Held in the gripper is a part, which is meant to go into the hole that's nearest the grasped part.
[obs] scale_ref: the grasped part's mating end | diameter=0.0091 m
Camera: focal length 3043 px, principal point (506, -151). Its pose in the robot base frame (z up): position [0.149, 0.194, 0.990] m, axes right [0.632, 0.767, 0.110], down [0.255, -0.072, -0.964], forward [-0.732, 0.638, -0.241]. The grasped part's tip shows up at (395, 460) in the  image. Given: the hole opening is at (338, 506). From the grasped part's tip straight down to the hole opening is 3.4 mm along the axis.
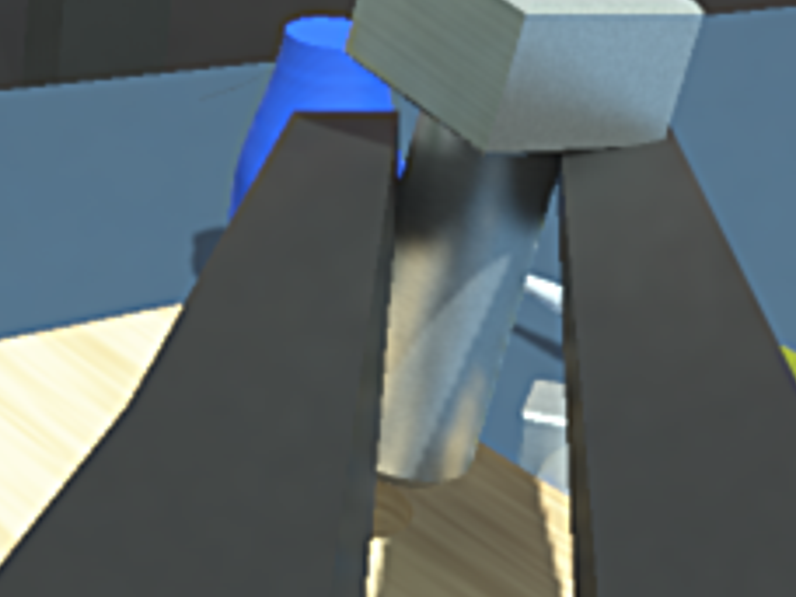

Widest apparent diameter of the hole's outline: 151 px
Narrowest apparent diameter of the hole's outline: 69 px
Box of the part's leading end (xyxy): [343, 433, 446, 488]
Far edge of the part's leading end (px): (397, 436)
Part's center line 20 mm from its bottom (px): (481, 168)
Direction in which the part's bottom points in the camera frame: [-0.27, 0.93, 0.25]
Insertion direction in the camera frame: [-0.11, 0.96, 0.24]
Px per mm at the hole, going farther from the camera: 7.3
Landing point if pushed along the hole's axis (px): (389, 509)
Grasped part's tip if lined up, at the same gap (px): (343, 456)

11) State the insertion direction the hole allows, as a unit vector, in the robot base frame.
[0.00, 0.00, -1.00]

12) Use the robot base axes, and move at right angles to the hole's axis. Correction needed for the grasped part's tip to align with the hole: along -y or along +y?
-y

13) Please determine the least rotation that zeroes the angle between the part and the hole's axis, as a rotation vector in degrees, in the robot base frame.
[6, -7, 0]

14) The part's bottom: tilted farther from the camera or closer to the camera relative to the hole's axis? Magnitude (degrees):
1 degree farther

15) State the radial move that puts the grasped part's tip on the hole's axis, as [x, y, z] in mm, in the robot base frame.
[-1.9, -2.6, 0.0]

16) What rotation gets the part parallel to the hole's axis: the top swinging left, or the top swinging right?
Left

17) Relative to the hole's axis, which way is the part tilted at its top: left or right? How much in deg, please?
9 degrees right
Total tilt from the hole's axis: 9 degrees
